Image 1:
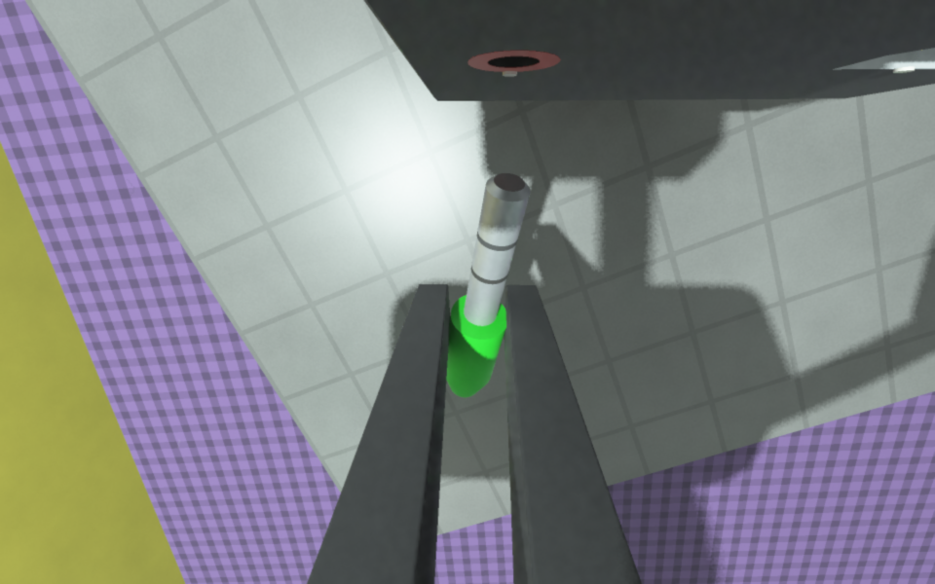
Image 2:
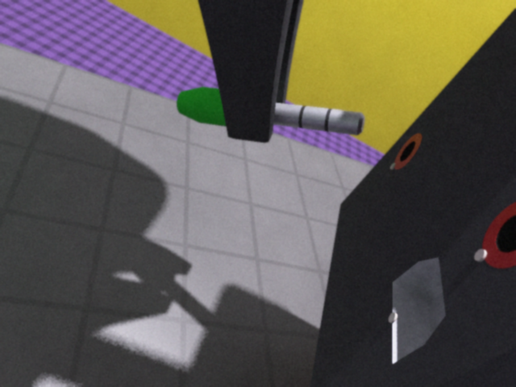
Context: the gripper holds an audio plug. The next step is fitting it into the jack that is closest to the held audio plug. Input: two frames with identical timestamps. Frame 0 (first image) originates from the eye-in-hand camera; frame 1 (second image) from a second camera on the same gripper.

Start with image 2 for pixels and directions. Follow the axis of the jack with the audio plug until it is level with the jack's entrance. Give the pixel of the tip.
(407, 151)
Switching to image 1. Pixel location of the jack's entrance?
(513, 61)
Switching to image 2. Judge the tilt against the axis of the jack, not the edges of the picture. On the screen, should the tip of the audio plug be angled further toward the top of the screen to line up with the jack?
No
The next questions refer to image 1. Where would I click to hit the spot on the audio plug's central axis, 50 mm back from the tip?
(467, 368)
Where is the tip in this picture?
(509, 182)
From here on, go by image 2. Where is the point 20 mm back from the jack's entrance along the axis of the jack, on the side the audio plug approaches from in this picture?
(346, 114)
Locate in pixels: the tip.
(363, 124)
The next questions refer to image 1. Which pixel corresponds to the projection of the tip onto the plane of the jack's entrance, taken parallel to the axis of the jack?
(513, 61)
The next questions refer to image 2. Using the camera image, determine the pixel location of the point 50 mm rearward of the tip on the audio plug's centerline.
(202, 105)
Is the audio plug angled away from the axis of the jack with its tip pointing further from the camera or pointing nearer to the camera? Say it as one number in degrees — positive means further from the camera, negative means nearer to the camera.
-20.0
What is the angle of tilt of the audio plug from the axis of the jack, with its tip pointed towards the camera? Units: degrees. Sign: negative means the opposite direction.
+20.0
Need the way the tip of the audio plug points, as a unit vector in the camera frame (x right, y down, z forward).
[0.93, 0.18, -0.33]
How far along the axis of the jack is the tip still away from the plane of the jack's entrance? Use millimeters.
14.6 mm
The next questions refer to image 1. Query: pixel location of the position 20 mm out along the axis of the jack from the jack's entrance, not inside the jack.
(507, 221)
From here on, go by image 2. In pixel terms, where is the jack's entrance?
(407, 151)
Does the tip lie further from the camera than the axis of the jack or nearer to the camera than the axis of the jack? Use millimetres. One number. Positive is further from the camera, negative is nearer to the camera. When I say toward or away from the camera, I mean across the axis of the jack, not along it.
0.0
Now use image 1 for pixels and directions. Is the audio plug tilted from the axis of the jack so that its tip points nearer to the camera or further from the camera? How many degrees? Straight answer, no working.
Nearer, 29.6 degrees
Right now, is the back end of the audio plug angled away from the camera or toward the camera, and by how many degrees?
Away from the camera, 29.6 degrees
